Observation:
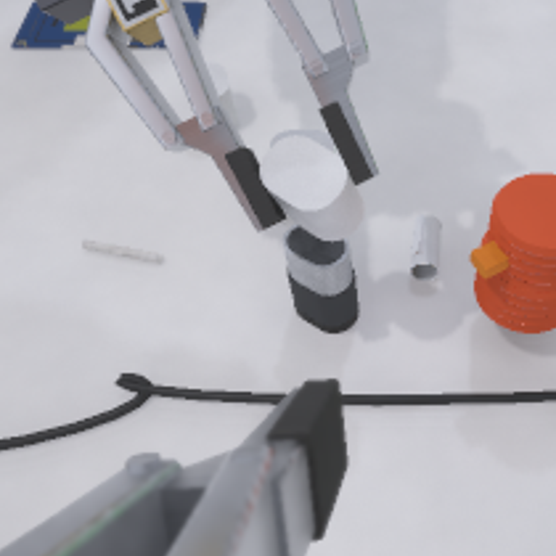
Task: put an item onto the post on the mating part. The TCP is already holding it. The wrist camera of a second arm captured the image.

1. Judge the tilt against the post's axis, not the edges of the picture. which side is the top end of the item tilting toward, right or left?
left

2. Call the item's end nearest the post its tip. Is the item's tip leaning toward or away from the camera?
It's leaning away from the camera.

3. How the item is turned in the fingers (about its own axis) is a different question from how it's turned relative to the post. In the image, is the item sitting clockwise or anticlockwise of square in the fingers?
anticlockwise

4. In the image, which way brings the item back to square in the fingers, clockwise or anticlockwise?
clockwise

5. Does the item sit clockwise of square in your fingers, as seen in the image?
No

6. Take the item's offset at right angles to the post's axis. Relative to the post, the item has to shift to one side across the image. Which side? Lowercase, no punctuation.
left

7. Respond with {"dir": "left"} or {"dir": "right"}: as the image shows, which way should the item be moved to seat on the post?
{"dir": "left"}

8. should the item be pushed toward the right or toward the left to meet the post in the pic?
toward the left
